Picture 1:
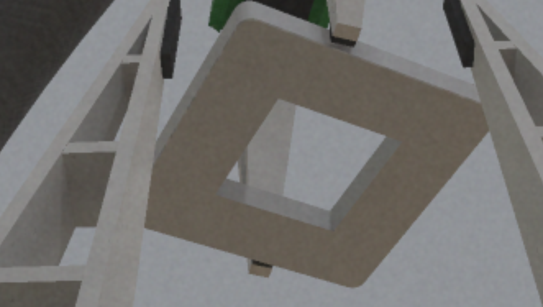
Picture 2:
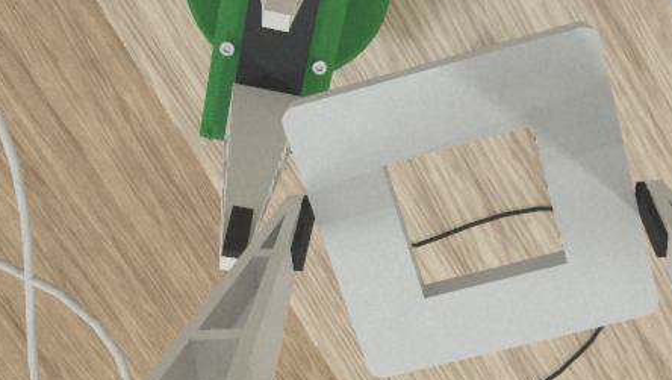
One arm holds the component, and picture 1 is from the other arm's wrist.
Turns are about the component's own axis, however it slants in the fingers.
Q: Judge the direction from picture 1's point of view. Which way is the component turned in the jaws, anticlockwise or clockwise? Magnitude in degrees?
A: Clockwise, 13°
